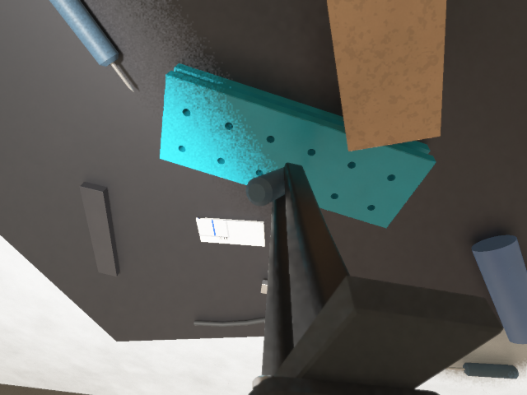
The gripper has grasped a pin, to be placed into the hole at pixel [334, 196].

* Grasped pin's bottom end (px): (305, 170)
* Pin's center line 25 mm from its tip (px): (288, 178)
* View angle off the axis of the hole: 38.1°
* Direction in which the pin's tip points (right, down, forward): [0.42, -0.22, 0.88]
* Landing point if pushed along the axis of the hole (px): (305, 169)
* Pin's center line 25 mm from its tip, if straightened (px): (303, 200)

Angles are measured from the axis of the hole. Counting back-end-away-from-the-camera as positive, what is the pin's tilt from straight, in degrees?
-25.3 degrees

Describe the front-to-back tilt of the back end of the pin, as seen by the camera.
Leaning toward the camera

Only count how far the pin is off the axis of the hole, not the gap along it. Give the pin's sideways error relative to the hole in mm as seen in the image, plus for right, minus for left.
-15.4 mm

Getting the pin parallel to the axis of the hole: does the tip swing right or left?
Left

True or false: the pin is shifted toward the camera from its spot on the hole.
True
